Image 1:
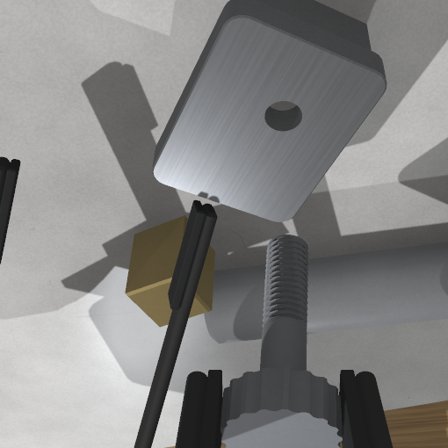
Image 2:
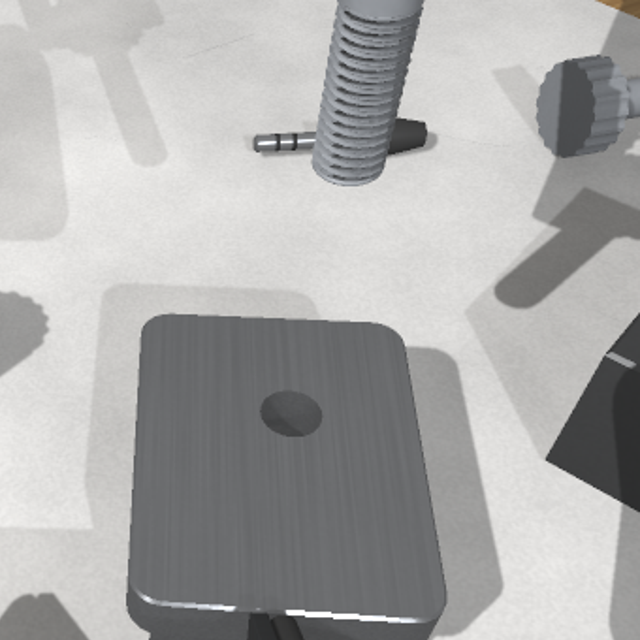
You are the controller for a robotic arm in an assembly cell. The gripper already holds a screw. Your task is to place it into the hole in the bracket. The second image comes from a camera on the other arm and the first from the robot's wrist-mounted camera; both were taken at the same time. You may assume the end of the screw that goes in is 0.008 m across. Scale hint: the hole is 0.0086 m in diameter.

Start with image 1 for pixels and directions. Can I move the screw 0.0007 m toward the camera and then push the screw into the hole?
Not yet. That move goes the wrong way. Tilt the screw's rear end 3° right, pivoting on its tip. Move the screw 0.0007 m away from the camera. Then push it straight in.
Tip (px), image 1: (287, 247)
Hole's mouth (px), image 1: (283, 116)
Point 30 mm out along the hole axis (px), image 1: (286, 209)
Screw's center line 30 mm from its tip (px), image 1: (282, 384)
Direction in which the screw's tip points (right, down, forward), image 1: [0.05, -0.75, 0.65]
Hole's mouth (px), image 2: (291, 413)
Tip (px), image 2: (347, 165)
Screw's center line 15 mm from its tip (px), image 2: (372, 38)
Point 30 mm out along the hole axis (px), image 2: (331, 246)
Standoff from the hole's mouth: 0.0409 m
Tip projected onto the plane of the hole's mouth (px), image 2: (289, 409)
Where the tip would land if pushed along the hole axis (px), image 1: (283, 113)
